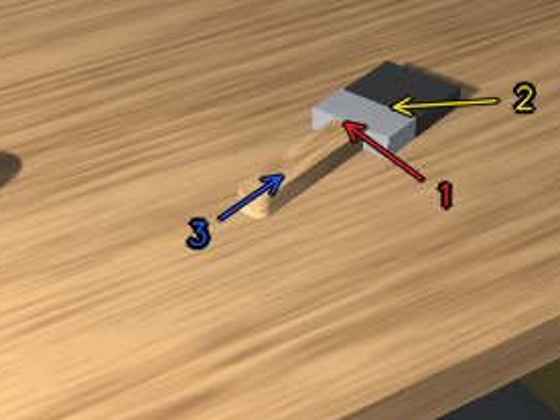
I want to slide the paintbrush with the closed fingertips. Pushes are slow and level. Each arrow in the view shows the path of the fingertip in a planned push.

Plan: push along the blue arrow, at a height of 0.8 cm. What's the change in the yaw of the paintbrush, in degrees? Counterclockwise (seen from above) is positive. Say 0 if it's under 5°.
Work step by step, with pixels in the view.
The push goes from (220, 218) to (280, 177).
In the view, it goes mostly right.
The center of mass is at (357, 127).
The push's line passes through the center of mass.
Pushing right, through the center of mass, slides it with almost no turn.
Answer: 0
